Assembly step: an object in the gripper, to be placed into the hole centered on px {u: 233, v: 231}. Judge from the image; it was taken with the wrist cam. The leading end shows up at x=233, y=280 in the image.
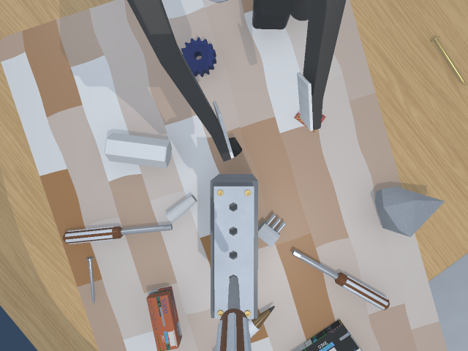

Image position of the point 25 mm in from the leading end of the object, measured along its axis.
x=233, y=293
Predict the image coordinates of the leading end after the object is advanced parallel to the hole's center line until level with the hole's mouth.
x=234, y=262
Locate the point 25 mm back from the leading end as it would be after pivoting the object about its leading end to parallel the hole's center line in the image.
x=233, y=295
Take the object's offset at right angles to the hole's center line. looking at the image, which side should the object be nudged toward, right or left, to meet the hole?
left
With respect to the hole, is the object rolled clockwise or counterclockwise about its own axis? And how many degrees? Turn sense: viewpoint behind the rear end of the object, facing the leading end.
Hard to tell from this view: probably between 12 degrees clockwise and 17 degrees counterclockwise. I'd look again from closer, or from another side.
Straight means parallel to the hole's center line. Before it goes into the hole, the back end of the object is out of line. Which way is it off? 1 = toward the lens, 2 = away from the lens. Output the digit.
1
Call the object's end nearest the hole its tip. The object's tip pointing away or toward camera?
away
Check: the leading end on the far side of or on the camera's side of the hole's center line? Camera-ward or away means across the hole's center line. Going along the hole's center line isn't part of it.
Far side
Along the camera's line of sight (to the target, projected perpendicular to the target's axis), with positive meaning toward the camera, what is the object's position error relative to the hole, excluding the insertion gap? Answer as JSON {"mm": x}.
{"mm": -28}
